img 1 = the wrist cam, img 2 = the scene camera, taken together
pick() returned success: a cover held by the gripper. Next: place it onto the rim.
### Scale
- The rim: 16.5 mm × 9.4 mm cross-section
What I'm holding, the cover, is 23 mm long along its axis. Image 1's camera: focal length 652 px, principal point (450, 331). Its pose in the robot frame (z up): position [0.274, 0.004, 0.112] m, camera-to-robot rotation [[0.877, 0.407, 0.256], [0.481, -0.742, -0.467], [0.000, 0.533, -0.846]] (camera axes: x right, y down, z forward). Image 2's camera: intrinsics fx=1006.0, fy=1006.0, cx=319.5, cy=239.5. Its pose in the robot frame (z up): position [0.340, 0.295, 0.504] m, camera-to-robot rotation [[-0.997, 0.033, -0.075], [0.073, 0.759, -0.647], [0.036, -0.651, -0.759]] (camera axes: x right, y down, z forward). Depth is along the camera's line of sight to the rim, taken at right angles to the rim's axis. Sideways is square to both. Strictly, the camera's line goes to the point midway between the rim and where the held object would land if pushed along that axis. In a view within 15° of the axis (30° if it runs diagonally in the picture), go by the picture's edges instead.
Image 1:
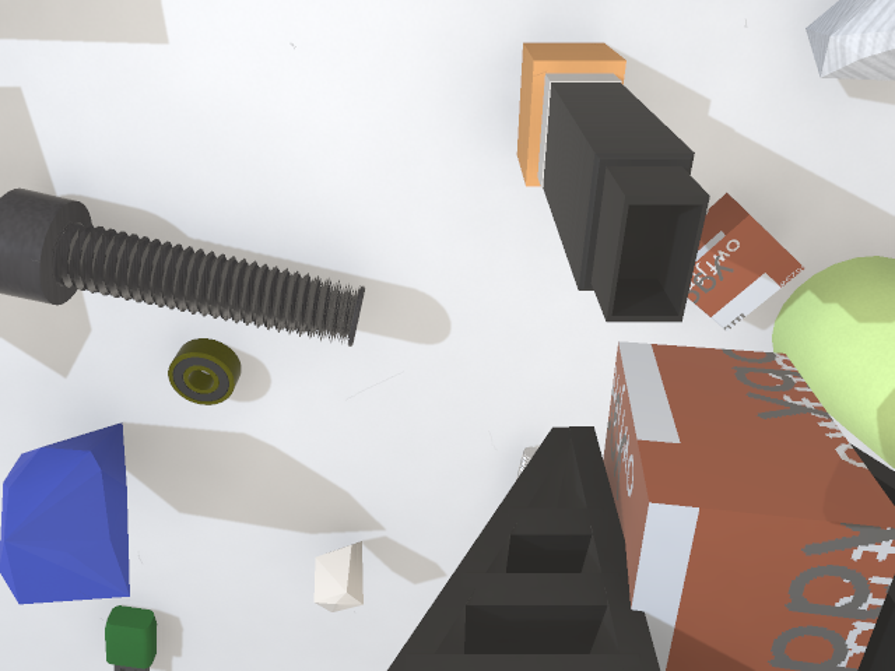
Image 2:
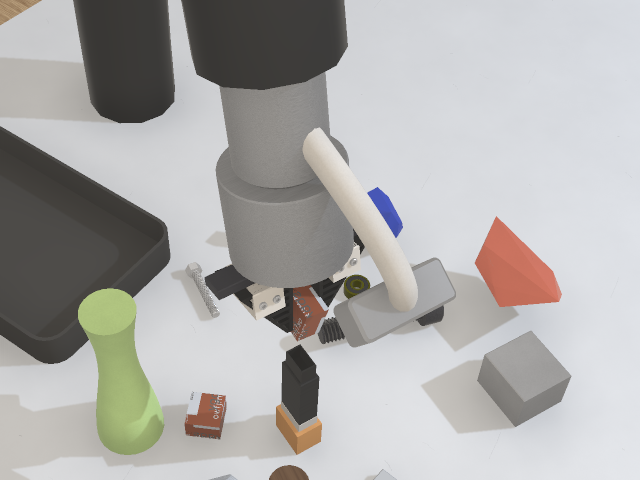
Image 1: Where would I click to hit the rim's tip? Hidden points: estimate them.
(655, 262)
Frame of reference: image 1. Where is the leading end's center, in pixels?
(681, 446)
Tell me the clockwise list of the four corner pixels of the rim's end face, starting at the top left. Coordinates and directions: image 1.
(625, 195), (710, 195), (682, 322), (606, 322)
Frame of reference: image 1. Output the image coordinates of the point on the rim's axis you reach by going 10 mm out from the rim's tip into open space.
(680, 305)
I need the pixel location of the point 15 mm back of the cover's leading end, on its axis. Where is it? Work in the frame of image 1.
(715, 561)
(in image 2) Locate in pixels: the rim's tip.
(301, 358)
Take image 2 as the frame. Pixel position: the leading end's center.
(297, 321)
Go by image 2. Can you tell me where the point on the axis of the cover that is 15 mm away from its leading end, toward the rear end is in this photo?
(304, 306)
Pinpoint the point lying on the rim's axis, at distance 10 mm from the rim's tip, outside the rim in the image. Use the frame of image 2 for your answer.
(301, 348)
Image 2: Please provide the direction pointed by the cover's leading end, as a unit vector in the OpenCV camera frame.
[-0.24, 0.61, 0.76]
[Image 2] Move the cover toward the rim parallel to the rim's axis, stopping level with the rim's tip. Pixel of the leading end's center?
(296, 346)
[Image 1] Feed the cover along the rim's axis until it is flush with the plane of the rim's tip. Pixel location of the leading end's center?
(625, 320)
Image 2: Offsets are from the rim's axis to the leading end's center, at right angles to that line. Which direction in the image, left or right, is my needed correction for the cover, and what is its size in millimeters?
Right, 2.5 mm
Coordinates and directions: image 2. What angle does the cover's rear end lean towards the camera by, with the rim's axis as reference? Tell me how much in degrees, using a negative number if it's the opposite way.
1.7
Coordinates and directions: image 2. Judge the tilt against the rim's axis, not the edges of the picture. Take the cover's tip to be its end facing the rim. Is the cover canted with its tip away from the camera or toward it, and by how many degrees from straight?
Tip away from the camera, 1.7°
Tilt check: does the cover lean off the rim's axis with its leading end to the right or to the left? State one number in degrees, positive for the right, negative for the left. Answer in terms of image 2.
-11.7
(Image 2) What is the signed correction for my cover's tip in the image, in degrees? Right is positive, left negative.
11.7°
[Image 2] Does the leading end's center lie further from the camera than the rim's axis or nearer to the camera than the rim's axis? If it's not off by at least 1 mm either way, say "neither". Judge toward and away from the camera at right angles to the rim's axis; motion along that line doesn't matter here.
Further
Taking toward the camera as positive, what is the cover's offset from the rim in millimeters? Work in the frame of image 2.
-7.9 mm
